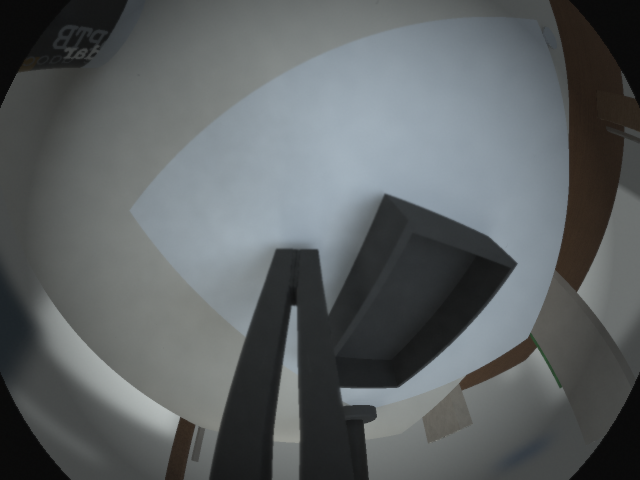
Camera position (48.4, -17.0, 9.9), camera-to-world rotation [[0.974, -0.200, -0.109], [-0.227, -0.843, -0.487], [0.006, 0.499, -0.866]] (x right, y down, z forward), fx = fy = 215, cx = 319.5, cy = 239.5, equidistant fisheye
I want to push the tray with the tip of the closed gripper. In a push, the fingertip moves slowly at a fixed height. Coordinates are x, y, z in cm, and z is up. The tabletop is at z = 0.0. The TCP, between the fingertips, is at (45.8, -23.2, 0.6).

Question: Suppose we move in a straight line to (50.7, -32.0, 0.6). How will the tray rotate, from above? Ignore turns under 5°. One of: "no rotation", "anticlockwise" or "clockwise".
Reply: anticlockwise

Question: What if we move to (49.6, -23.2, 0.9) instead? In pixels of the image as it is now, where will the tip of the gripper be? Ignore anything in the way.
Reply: (369, 249)

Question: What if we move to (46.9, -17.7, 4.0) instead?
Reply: (273, 164)

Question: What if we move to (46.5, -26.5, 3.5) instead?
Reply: (325, 340)
